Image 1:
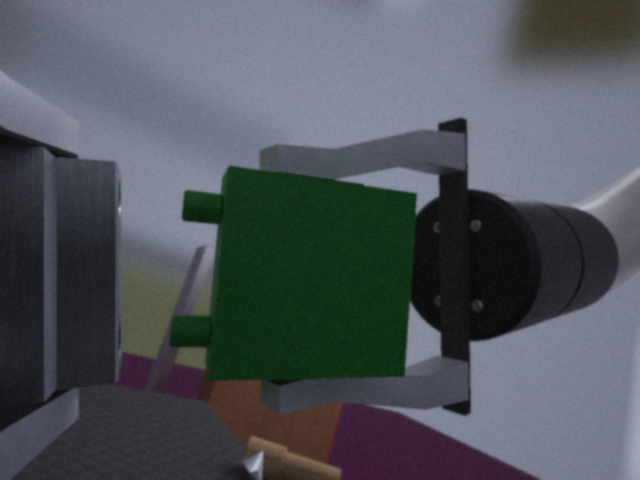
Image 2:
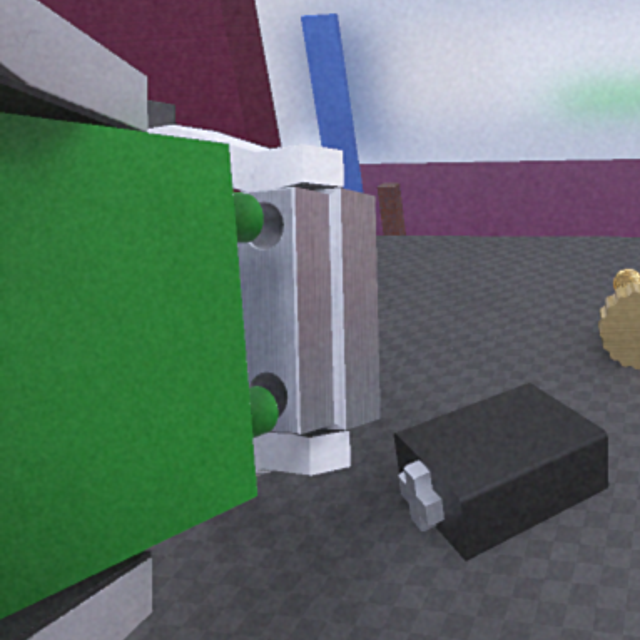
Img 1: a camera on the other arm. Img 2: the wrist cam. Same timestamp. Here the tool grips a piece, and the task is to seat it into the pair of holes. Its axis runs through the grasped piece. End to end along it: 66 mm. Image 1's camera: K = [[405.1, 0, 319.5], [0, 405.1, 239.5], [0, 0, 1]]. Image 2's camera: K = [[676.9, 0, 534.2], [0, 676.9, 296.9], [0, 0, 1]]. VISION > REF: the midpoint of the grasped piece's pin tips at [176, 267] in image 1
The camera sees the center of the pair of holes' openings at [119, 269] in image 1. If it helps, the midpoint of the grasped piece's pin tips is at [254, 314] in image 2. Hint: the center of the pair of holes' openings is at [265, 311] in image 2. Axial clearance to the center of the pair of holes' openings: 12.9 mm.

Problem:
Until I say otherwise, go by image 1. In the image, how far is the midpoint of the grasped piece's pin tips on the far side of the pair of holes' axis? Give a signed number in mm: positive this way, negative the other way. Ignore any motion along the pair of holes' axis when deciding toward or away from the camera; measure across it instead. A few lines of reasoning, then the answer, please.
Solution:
Image 1: tip at [176, 267], pair of holes at [119, 269]
Image 2: tip at [254, 314], pair of holes at [265, 311]
Let g be the gap along the axis, d the offset away from image 1's camera, and s the offset downward in image 1
s ≈ -0.2 mm
In image 1 it looks 13.4 mm out along the axis: 1.0 g + 0.05 d = 13.4
In image 2 it looks 1.7 mm out along the axis: 0.65 g - 0.75 d + 0.06 s = 1.7
Solving: g = 13.0 mm, d = 8.9 mm
Final answer: +8.9

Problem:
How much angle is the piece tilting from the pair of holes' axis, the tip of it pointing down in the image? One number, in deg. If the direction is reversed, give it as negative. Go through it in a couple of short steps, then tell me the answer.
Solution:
Tip at [176, 267]
50 mm back along its center line: [352, 278]
If it were straight, that would be at [347, 263]
The difference has a component of 15.6 px down in the image
At about 3.28 px/mm, that's 15.6 / 3.28 = 4.8 mm
Its rear end leans asin(4.8 / 50) = 6° that way, so its tip points up in the image
Final answer: -6

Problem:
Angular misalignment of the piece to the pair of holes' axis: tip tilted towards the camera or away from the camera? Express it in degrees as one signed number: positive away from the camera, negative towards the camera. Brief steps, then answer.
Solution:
If it were straight, the piece would be seen about 94° from end-on
It's seen about 90° from end-on
Its rear end leans 94 - 90 = 4° towards the camera, so its tip points away from the camera
Final answer: +4

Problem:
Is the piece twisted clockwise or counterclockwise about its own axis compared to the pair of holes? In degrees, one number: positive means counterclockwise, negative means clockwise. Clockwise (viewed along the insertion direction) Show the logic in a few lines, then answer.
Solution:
Across its tip, its midline runs from [169, 346] to [184, 190]
Matched to the pair of holes, that would run from [169, 346] to [184, 189]
So it's rolled about 1° clockwise
Final answer: -1

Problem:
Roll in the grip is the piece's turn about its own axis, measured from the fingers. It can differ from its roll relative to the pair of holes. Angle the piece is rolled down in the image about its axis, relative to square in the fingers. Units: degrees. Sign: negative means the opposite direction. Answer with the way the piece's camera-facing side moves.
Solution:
0
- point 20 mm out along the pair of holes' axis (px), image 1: [209, 267]
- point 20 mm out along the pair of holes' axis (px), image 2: [180, 314]
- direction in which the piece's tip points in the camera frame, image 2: [0.39, -0.10, 0.91]
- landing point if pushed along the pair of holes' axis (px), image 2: [303, 312]
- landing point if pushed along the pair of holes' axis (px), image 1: [121, 268]
